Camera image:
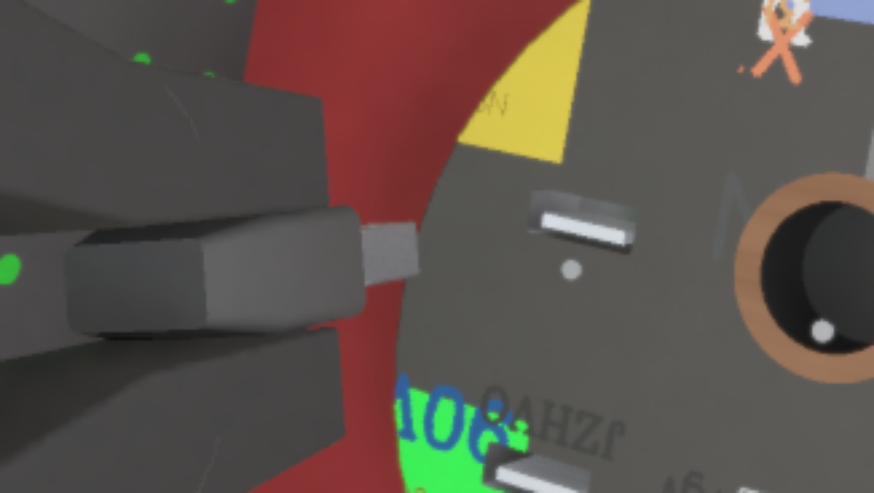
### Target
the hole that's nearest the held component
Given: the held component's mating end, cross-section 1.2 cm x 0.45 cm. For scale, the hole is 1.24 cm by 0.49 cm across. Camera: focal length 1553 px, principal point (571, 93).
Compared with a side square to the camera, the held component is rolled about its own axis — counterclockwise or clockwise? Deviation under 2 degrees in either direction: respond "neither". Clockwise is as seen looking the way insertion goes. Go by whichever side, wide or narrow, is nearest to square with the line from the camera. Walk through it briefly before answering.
Across its tip, its midline runs from (353, 225) to (357, 279)
Square to the camera, that would run from (351, 225) to (359, 278)
So it's rolled about 5° clockwise
So: Clockwise

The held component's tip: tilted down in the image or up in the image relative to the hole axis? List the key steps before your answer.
Tip at (355, 252)
20 mm back along its center line: (214, 274)
If it were straight, that would be at (199, 259)
The difference has a component of 14.8 px down in the image
At about 14.0 px/mm, that's 14.8 / 14.0 = 1.1 mm
Its rear end leans asin(1.1 / 20) = 3° that way, so its tip points up in the image
So: Up

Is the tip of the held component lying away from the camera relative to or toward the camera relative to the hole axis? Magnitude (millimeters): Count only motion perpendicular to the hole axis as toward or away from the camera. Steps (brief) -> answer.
Tip at (355, 252), hole at (581, 220)
Gap along the axis ≈ 37.2 mm
Pushed straight in, it lands at (553, 242)
Its miss has a component of 28.7 px away from the camera
Scale that way ≈ 8.59 px/mm
Offset = 28.7 / 8.59 = 3.3 mm
So: Away, 3.3 mm

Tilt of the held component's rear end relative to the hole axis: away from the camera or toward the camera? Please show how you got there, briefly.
If it were straight, the held component would be seen about 34° from end-on
It's seen about 30° from end-on
Its rear end leans 34 - 30 = 4° toward the camera, so its tip points away from the camera
So: Toward

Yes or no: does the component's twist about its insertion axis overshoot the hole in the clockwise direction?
No

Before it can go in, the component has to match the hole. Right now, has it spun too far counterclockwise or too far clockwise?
counterclockwise
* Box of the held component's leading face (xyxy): [291, 221, 420, 282]
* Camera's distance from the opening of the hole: 16.2 cm
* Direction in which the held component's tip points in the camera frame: [0.38, 0.02, 0.93]
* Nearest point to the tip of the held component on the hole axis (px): (388, 224)
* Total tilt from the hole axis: 5 degrees
